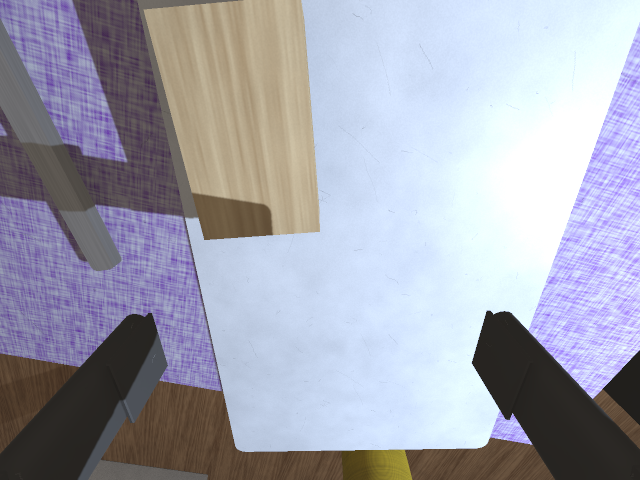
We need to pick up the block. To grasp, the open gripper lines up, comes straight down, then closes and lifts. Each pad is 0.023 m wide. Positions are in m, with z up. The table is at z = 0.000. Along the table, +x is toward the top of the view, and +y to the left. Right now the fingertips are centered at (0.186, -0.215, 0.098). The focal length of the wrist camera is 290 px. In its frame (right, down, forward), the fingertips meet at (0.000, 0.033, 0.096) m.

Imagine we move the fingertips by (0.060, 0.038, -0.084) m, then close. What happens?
It's held firmly, and lifts cleanly.

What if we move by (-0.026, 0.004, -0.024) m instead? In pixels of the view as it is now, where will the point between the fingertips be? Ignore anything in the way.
(310, 345)

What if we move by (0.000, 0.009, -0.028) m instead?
(299, 291)
